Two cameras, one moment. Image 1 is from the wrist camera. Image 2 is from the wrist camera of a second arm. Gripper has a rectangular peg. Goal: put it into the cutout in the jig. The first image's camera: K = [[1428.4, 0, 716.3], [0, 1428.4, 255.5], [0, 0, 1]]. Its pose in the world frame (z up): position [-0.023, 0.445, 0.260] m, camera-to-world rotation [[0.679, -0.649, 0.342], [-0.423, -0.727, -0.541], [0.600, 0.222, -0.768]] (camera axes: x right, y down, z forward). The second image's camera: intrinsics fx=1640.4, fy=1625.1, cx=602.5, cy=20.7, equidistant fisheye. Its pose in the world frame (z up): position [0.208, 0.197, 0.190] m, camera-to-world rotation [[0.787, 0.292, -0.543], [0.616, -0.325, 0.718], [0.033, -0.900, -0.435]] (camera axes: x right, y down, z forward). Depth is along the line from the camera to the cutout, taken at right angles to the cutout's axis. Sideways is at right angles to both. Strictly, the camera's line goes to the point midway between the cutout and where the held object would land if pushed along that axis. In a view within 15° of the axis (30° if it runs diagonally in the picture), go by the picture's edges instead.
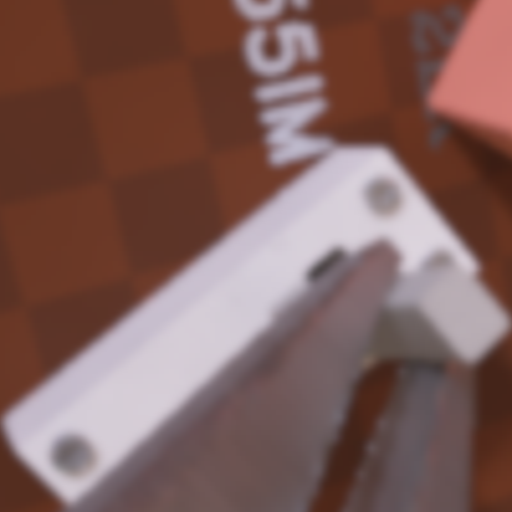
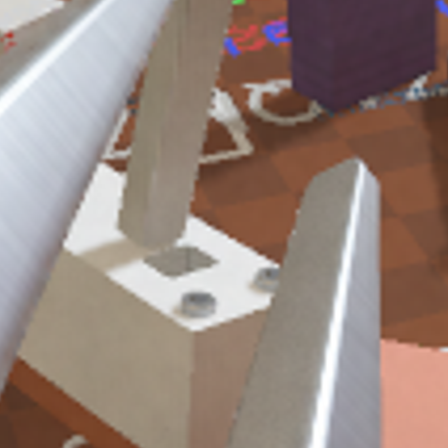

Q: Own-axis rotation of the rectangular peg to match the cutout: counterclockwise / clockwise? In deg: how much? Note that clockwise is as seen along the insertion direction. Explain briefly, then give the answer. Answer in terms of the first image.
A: Across its tip, its midline runs from [283, 295] to [325, 341]
Matched to the cutout, that would run from [283, 295] to [325, 341]
So it's rolled about 0°
So: 0°

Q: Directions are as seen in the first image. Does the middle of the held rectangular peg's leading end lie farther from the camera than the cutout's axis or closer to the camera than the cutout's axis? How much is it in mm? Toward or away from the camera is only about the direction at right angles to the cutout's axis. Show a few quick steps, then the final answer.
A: The first image: tip at [304, 318], cutout at [341, 284]
The second image: tip at [149, 232], cutout at [180, 261]
Let g be the gap along the axis, d the offset away from the first image's camera, and s the offset downward in the first image
s ≈ 7.8 mm
In the first image it looks -3.9 mm out along the axis: 0.28 g + 0.96 d - 0.05 s = -3.9
In the second image it looks 4.7 mm out along the axis: 0.89 g - 0.42 d + 0.16 s = 4.7
Solving: g = 1.9 mm, d = -4.2 mm
So: 4.2 mm closer

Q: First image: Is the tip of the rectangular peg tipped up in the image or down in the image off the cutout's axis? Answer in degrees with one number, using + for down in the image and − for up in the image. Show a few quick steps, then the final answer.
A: Tip at [304, 318]
50 mm back along its center line: [399, 315]
If it were straight, that would be at [395, 358]
The difference has a component of 41.7 px up in the image
At about 7.18 px/mm, that's 41.7 / 7.18 = 5.8 mm
Its tail end leans asin(5.8 / 50) = 7° that way, so its tip points down in the image
So: 7

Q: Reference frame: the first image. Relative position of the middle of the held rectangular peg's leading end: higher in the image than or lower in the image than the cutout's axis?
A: Lower
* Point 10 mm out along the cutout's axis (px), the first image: [358, 289]
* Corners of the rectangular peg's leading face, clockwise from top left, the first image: [266, 311], [301, 280], [342, 326], [308, 357]
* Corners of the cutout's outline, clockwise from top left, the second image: [138, 259], [190, 243], [223, 263], [170, 279]
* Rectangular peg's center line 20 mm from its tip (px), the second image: [170, 130]
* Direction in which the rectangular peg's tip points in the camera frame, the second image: [-0.27, 0.93, 0.26]
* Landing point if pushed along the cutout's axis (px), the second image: [149, 241]
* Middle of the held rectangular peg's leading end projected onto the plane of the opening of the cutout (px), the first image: [301, 317]
